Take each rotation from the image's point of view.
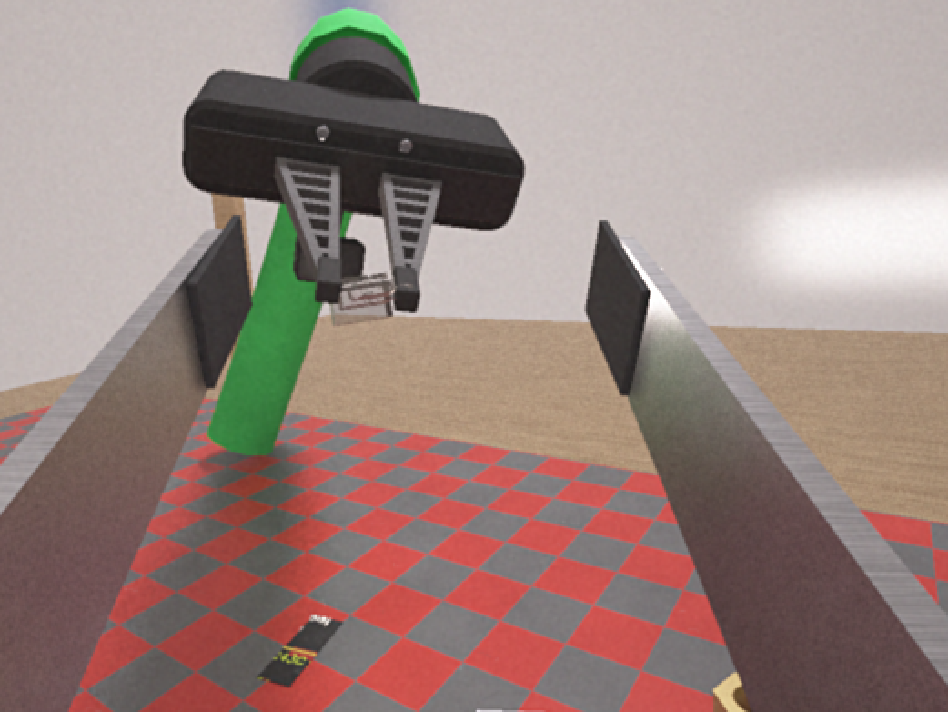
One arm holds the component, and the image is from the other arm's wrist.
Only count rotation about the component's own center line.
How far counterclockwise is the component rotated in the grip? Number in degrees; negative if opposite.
14
